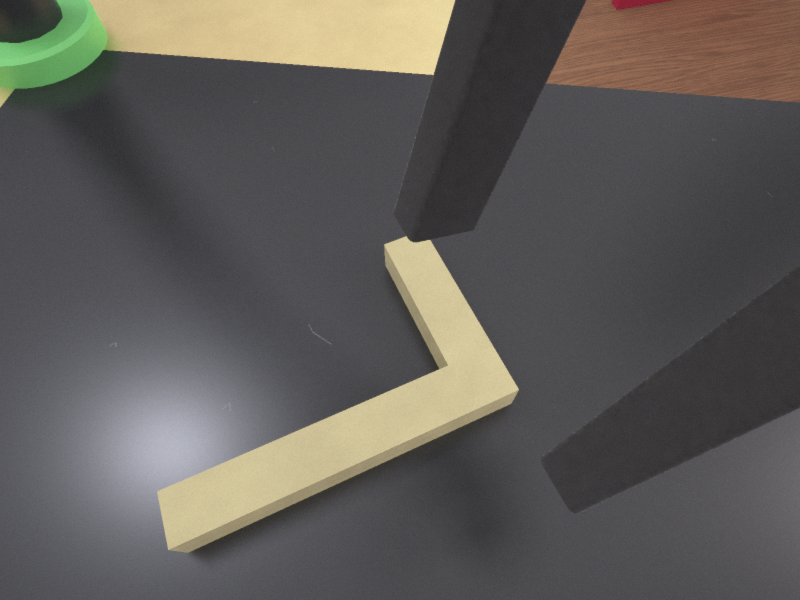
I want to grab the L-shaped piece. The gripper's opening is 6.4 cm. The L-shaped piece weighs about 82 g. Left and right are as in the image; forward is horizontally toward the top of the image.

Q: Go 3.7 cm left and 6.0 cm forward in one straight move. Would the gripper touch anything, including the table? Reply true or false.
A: false
